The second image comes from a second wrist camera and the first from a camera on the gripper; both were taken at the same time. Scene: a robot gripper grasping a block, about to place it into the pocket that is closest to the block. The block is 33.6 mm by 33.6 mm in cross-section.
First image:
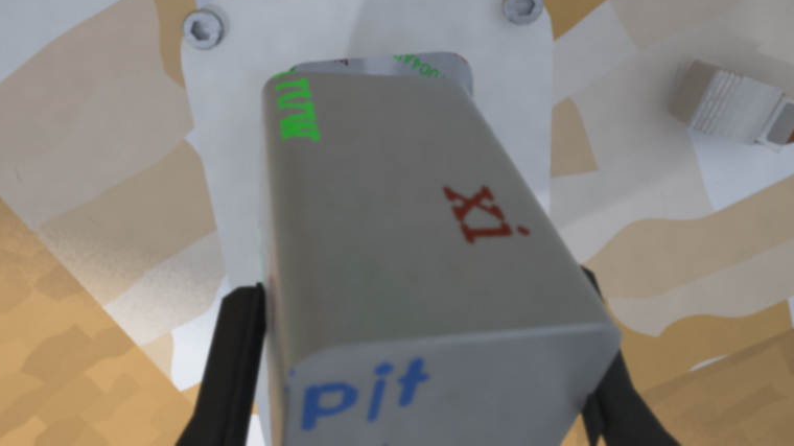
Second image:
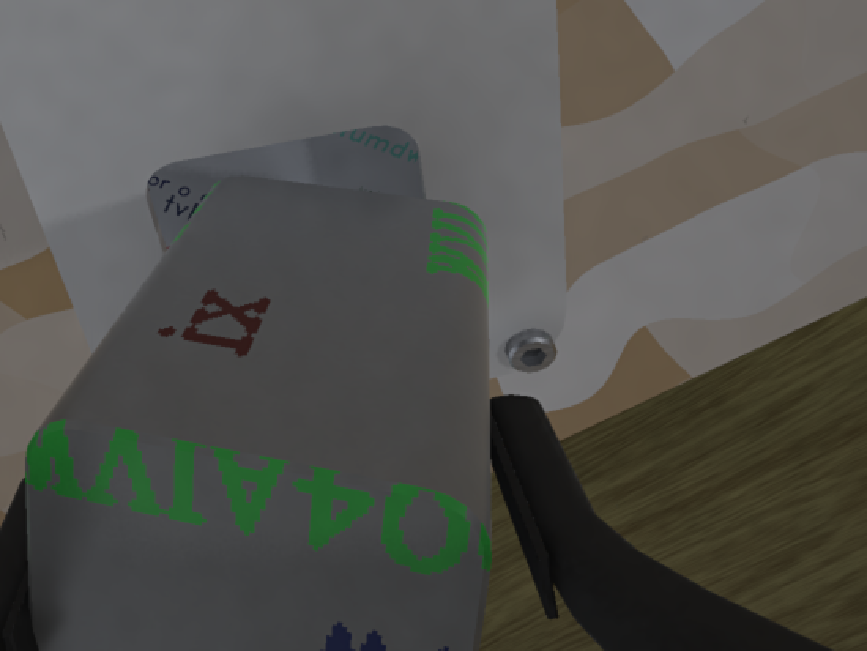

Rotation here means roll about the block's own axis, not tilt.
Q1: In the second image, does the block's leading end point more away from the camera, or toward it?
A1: Away
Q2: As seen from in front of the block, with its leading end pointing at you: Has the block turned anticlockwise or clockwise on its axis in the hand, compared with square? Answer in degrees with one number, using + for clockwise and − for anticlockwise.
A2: -14.4
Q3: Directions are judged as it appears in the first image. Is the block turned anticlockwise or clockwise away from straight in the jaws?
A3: Clockwise
